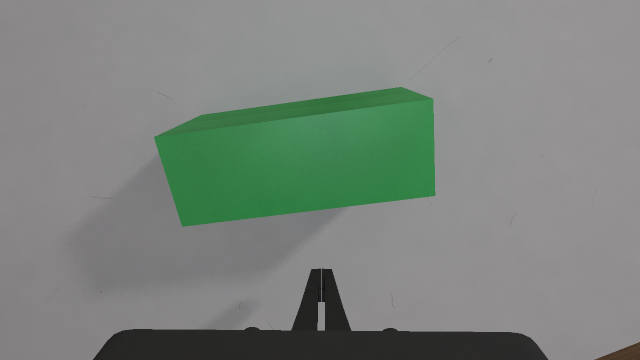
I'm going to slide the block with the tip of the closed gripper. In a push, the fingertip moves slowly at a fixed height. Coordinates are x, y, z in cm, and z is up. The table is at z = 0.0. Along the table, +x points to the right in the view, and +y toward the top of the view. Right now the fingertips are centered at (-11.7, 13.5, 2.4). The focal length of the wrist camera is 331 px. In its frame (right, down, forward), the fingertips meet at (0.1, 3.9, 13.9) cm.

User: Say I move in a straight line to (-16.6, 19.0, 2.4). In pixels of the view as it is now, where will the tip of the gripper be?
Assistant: (187, 146)

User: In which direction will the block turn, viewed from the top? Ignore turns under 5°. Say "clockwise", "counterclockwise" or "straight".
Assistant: clockwise
